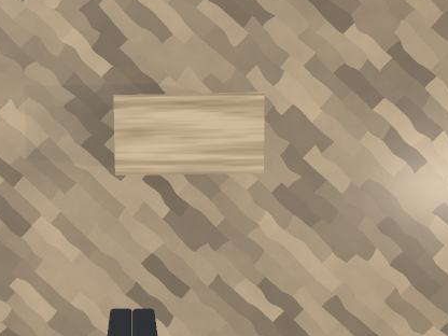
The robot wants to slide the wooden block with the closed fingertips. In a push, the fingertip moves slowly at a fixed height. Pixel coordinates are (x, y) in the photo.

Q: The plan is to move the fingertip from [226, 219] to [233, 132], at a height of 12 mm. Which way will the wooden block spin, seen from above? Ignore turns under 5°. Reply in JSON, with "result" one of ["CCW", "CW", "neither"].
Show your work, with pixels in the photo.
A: In the photo, it goes mostly up.
The center of mass is at [183, 134].
The push's line passes right of the center of mass.
Pushing up, right of the center of mass, turns it counterclockwise.
Answer: {"result": "CCW"}
